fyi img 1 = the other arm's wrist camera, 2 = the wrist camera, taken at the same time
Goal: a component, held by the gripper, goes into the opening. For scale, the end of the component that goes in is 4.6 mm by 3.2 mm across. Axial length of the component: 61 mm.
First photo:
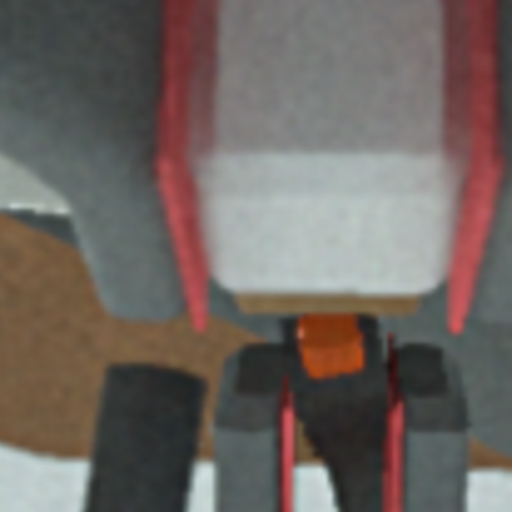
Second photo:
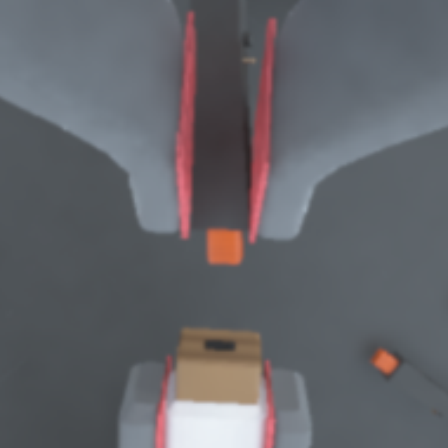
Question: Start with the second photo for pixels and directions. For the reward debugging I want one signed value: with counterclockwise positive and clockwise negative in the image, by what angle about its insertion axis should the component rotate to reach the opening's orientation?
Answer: 8°

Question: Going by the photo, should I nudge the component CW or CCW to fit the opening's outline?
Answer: Nudge it 8° CCW.

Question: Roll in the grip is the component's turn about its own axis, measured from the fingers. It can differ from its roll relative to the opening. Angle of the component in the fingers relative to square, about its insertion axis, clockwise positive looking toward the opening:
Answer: +8°

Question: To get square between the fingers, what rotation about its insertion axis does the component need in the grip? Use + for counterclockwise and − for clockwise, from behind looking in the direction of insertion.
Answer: 8°

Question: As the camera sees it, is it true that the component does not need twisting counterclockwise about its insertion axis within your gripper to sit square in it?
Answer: No

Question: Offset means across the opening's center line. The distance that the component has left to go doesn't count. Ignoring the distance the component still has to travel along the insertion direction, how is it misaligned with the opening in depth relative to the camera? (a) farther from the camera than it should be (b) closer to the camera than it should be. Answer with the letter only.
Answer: b

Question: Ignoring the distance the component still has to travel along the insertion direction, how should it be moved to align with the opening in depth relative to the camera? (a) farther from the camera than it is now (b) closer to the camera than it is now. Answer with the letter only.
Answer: a

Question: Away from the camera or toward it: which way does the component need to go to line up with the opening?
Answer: away

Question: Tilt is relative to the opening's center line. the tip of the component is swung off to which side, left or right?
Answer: right
